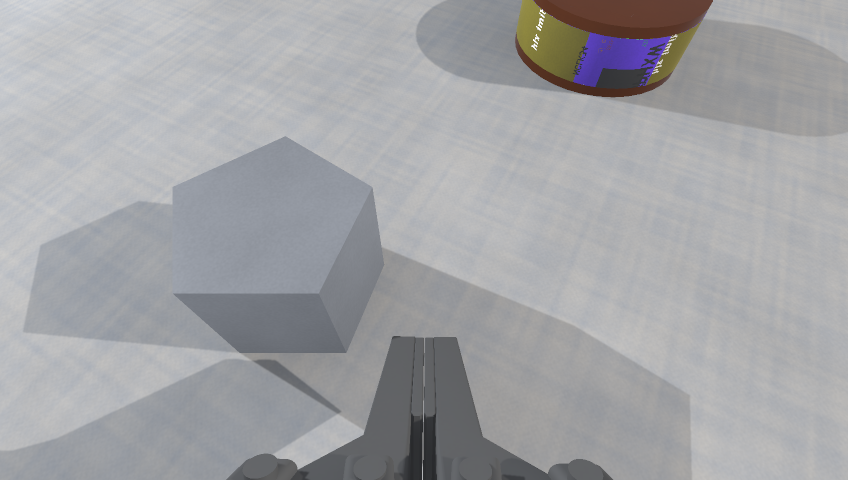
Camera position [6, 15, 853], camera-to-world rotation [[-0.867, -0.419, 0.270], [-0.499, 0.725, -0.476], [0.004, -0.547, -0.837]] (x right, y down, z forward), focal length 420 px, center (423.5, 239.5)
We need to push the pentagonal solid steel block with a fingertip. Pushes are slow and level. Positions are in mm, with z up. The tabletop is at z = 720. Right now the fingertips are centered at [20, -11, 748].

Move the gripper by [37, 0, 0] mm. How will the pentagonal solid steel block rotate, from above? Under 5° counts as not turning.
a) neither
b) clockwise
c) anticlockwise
b

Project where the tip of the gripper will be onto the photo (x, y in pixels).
[305, 304]

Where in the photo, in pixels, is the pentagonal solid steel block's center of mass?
[287, 255]
